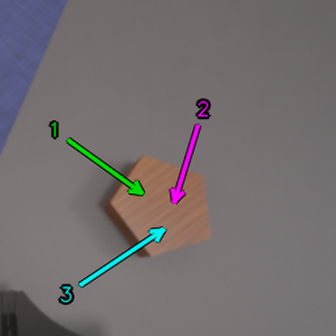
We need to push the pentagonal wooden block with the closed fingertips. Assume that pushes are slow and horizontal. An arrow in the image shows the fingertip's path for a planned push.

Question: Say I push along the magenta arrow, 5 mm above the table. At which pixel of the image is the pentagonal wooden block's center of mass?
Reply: (157, 207)

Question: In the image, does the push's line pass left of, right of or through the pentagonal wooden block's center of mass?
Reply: Right of it

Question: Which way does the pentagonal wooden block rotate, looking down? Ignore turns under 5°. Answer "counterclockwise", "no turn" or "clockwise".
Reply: clockwise
